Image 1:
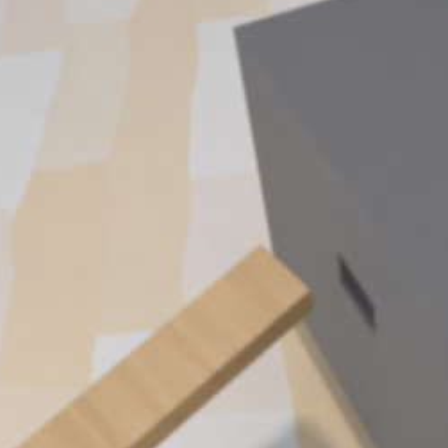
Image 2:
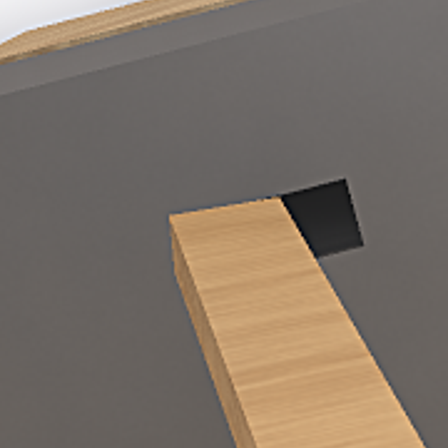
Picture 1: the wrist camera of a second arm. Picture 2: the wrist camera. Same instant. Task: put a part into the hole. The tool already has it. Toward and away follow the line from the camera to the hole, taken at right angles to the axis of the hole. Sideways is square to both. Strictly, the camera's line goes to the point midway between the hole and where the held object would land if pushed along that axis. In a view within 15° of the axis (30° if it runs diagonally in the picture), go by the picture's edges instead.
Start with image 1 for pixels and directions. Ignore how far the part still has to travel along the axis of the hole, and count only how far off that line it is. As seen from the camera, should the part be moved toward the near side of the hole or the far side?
near

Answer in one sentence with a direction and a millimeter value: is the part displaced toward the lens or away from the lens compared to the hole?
It is displaced 1.3 mm away from the lens.

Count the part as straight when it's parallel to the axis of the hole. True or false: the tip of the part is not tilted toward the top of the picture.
False

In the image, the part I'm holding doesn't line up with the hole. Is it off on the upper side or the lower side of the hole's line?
upper
